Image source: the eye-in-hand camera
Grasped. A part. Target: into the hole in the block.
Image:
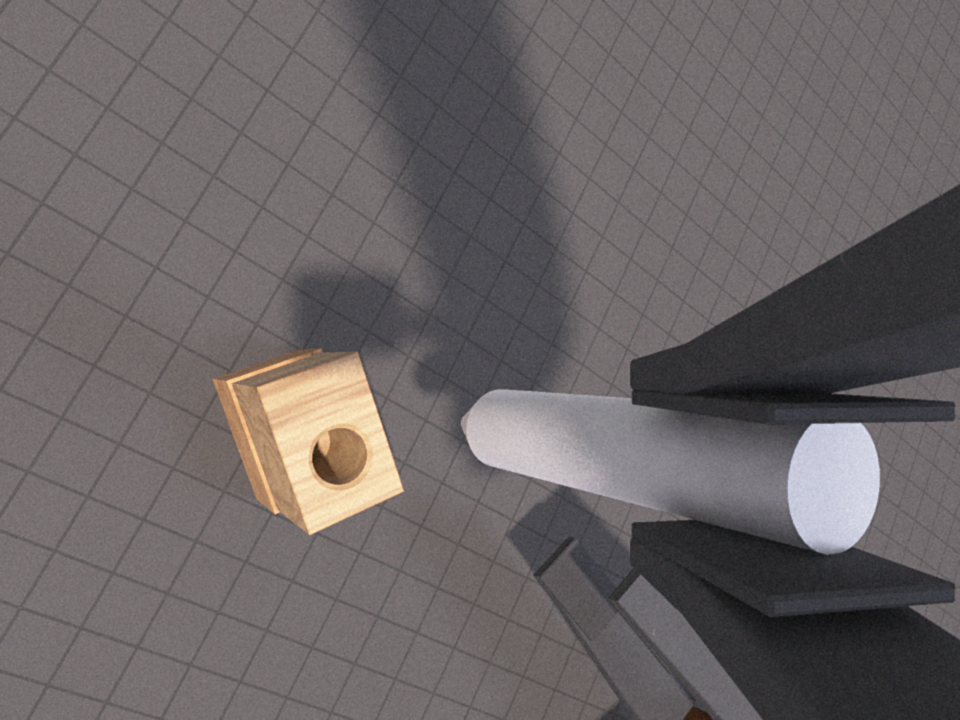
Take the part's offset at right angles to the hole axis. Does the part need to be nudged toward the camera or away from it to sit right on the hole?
Toward it
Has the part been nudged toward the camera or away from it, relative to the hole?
Away from it
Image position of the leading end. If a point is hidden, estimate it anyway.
(469,422)
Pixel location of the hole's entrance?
(341,456)
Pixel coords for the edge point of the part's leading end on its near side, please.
(461,420)
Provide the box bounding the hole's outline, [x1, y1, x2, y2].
[313, 428, 368, 485]
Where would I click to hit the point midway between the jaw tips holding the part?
(699,461)
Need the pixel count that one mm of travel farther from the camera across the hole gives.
3.0
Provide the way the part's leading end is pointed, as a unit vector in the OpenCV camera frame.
[-0.47, 0.00, 0.88]
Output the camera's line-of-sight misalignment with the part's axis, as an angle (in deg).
28°
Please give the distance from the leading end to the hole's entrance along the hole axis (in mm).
72.8 mm
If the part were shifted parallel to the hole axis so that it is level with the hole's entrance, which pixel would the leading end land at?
(366,406)
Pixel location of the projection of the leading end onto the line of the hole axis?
(437,493)
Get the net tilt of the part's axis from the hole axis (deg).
0°
